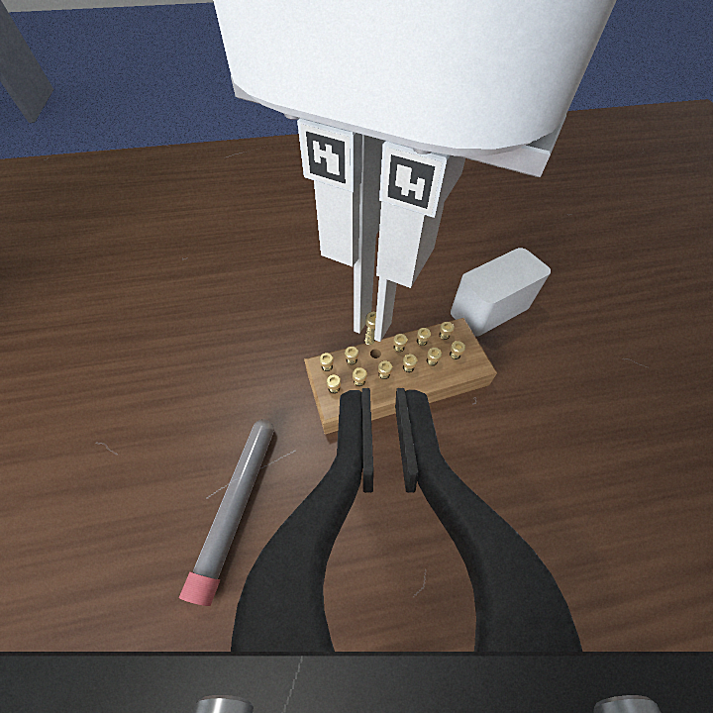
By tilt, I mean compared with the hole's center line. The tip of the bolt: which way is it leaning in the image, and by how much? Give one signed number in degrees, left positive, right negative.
4°
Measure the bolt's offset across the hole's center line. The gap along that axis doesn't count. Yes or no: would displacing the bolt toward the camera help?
No
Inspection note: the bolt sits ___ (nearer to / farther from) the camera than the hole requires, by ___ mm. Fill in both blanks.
Nearer to, 9.7 mm
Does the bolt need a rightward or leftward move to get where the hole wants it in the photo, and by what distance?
Rightward, 3.9 mm
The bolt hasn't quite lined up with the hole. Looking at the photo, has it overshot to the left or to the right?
It has overshot to the left.
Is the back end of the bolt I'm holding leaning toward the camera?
Yes.
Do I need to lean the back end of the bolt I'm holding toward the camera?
No.
